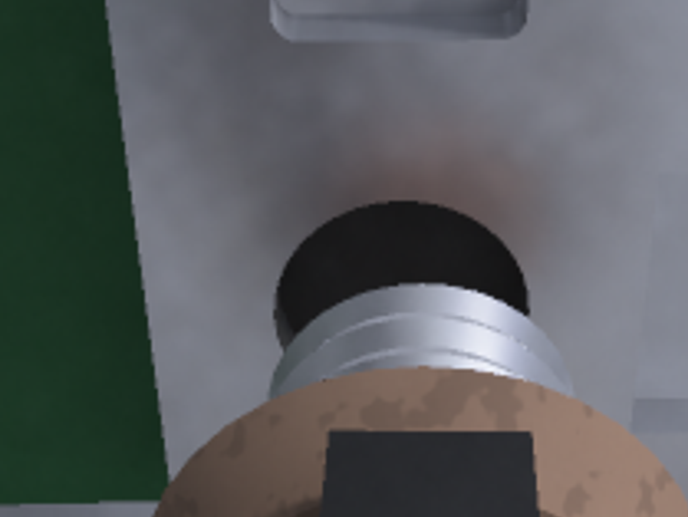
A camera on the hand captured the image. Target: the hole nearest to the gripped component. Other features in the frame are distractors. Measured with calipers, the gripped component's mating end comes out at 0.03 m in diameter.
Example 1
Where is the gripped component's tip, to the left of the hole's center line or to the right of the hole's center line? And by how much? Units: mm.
2.1 mm right
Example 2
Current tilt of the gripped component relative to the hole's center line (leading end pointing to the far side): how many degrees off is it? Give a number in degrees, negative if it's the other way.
0
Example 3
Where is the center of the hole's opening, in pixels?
(402, 315)
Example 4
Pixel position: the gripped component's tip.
(421, 377)
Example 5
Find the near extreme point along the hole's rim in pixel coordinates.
(395, 201)
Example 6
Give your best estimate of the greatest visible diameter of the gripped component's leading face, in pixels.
201
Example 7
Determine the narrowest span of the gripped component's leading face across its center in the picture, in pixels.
166
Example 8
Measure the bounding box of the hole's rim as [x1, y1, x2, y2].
[274, 201, 528, 417]
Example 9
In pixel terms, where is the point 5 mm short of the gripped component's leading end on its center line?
(421, 400)
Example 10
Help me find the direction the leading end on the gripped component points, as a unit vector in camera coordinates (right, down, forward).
[-0.02, -0.60, 0.80]
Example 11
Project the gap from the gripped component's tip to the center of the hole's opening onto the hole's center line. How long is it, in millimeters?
13.9 mm
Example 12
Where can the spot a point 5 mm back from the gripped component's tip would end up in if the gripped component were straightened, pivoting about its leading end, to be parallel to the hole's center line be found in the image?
(422, 400)
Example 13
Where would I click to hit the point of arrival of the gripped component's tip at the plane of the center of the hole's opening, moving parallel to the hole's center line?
(417, 318)
